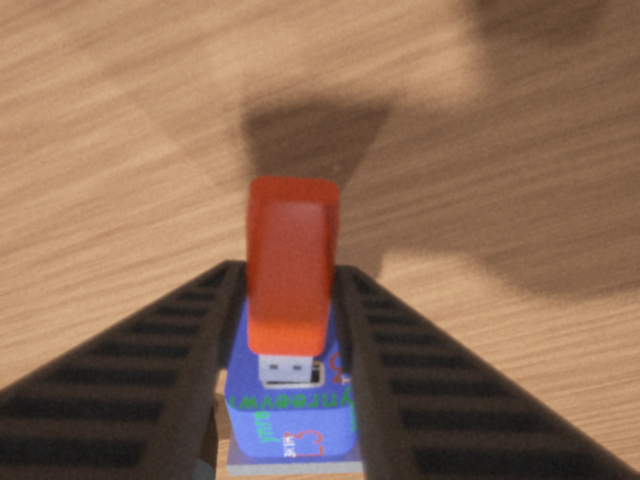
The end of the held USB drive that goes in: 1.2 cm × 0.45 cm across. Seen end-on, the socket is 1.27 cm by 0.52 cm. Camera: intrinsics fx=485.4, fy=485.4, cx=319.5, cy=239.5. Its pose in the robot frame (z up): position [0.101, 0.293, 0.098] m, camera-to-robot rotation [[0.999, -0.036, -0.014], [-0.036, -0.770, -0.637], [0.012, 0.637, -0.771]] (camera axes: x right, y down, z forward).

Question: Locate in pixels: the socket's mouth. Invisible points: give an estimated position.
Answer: [293, 374]

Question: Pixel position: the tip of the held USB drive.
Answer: [285, 373]

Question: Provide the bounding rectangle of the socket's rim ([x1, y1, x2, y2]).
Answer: [266, 364, 320, 384]

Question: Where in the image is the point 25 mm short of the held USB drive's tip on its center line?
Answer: [288, 300]

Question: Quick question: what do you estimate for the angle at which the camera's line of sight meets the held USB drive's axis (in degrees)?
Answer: 35°

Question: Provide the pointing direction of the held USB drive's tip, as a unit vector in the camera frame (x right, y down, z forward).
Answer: [-0.08, 0.77, 0.63]

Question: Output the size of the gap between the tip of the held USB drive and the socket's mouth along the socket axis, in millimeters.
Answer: 1 mm

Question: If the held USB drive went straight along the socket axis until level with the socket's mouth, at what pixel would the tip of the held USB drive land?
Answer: [285, 376]

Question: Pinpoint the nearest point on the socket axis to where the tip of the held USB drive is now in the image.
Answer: [293, 372]

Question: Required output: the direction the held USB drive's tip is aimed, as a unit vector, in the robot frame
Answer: [-0.11, -0.99, 0.01]

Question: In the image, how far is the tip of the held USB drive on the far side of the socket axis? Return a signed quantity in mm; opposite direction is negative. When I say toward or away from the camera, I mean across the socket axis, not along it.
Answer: 0

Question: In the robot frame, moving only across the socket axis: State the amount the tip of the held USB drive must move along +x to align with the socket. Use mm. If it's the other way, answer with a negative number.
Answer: 2

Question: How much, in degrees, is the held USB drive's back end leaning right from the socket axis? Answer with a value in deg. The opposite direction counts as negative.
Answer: 6

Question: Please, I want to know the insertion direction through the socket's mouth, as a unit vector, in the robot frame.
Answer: [0.00, -1.00, 0.00]

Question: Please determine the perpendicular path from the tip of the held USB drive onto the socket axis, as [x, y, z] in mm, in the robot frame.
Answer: [2.0, 0.0, -0.3]

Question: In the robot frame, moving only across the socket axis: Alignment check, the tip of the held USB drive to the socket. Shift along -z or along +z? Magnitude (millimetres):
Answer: 0 mm

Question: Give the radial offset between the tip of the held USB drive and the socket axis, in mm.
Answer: 2 mm
